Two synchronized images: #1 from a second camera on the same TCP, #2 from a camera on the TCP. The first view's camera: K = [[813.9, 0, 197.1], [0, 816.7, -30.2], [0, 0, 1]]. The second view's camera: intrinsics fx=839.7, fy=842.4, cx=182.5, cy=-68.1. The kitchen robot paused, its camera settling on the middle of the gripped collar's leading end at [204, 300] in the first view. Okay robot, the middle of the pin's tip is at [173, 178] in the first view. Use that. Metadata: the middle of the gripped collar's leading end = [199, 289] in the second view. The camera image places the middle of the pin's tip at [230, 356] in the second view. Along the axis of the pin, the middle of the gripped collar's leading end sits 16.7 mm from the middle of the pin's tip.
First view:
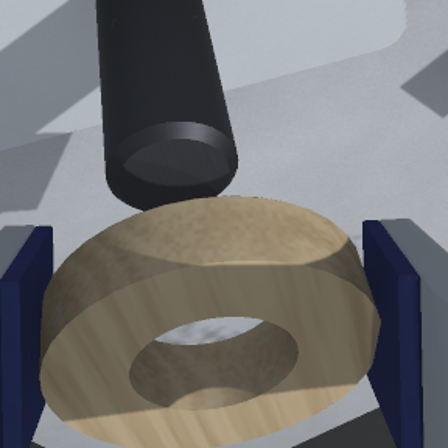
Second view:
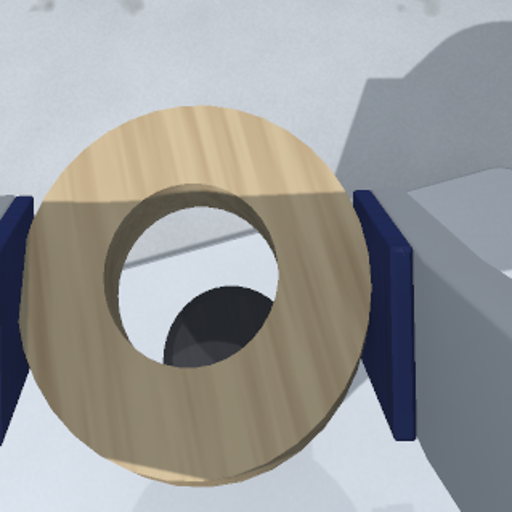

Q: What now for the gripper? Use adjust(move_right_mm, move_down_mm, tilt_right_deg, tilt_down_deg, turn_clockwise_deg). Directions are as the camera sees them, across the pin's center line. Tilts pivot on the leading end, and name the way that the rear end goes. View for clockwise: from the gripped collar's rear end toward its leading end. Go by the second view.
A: adjust(2.1, 4.9, 0, 0, 0)
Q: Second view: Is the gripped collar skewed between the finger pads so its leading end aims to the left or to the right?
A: Right
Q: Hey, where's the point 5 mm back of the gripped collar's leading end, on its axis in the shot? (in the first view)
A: [210, 336]
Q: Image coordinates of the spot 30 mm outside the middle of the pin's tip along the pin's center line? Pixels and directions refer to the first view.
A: [202, 382]
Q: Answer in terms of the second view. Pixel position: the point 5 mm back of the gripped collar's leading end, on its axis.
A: [194, 278]
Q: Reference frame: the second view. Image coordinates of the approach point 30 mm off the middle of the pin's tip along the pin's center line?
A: [202, 304]
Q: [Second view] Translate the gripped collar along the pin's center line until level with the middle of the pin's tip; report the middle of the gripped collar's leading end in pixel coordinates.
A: [214, 319]
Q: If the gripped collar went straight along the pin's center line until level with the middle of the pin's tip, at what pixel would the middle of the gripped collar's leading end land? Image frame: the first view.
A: [188, 198]
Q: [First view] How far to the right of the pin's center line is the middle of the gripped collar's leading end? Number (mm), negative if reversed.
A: 2
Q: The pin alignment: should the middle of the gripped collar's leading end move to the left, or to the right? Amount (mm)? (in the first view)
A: 2 mm left
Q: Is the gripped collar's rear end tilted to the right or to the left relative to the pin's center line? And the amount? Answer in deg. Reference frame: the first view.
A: 0°
